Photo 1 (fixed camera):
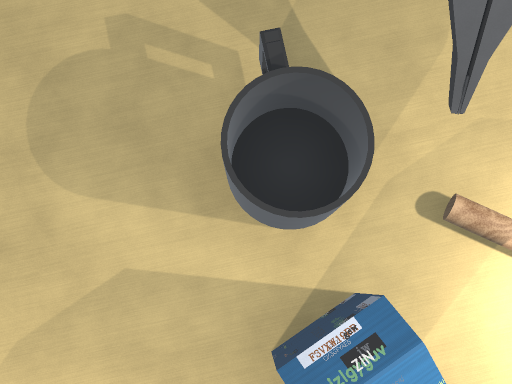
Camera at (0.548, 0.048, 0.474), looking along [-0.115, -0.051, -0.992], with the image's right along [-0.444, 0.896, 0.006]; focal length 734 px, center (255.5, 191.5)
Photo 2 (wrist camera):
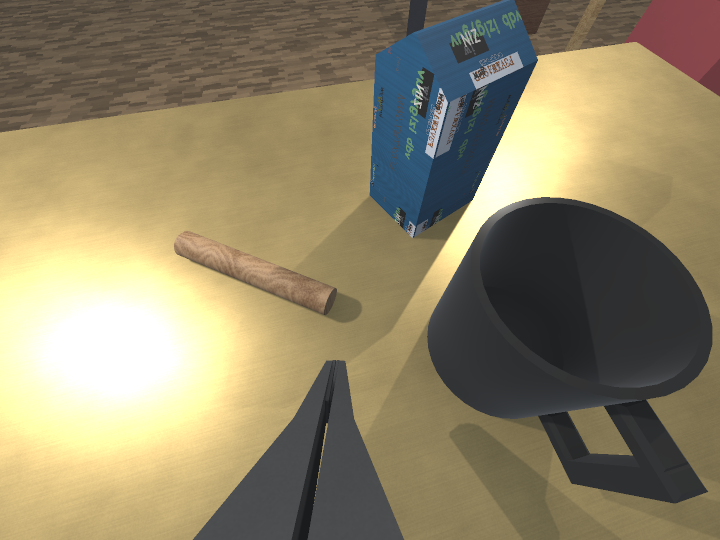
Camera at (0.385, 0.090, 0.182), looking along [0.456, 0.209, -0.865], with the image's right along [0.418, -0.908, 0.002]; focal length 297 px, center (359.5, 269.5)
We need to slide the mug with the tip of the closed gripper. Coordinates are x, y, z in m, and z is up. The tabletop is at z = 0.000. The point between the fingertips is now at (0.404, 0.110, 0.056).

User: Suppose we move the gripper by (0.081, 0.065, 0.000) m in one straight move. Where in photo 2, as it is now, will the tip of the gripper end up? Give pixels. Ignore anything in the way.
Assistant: (299, 190)

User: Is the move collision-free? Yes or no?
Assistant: Yes

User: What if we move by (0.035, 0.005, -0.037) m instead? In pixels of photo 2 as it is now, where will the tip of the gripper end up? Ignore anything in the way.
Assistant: (359, 322)

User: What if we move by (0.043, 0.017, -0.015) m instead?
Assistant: (346, 286)

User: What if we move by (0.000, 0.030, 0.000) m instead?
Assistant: (274, 339)

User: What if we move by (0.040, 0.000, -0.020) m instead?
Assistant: (372, 307)
